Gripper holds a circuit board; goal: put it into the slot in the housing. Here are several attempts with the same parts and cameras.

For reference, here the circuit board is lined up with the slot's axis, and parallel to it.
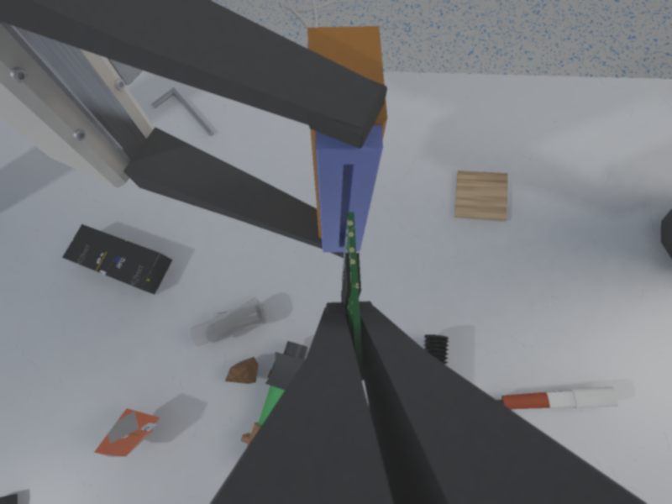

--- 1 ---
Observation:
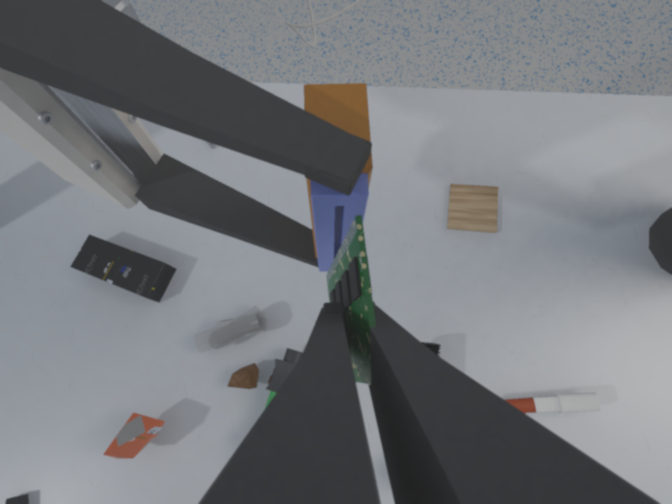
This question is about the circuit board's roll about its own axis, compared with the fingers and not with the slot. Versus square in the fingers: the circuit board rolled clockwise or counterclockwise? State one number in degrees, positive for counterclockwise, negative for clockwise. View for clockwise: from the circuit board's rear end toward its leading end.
-7
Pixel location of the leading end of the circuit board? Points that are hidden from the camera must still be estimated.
[339, 251]
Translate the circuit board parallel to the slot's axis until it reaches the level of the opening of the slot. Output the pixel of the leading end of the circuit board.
[338, 225]

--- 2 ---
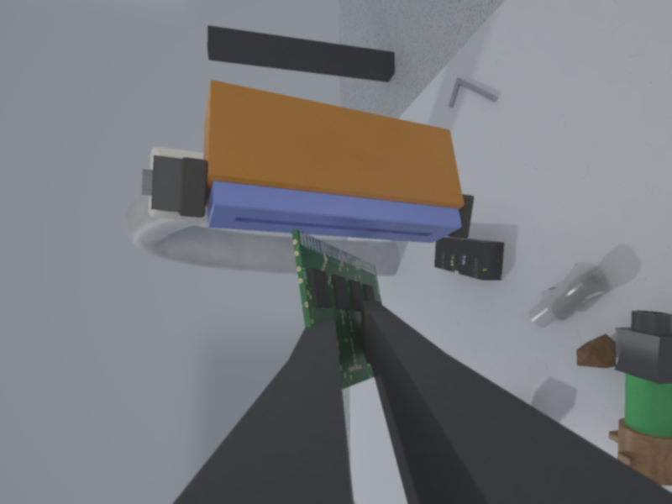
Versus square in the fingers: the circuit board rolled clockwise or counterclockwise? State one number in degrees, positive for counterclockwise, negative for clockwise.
24
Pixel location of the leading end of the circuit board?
[342, 252]
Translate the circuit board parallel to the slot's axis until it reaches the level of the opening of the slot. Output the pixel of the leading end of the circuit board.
[341, 235]

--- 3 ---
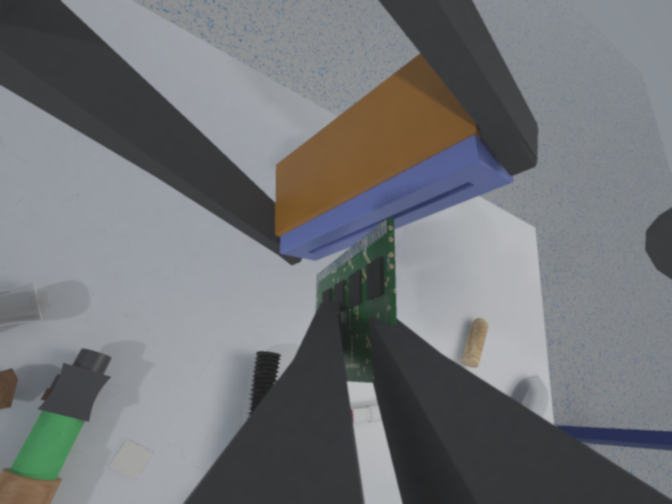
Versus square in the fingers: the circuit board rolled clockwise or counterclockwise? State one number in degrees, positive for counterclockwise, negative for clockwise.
-18
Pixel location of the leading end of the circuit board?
[346, 252]
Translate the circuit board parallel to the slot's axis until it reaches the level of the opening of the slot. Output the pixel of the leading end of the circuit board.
[346, 238]
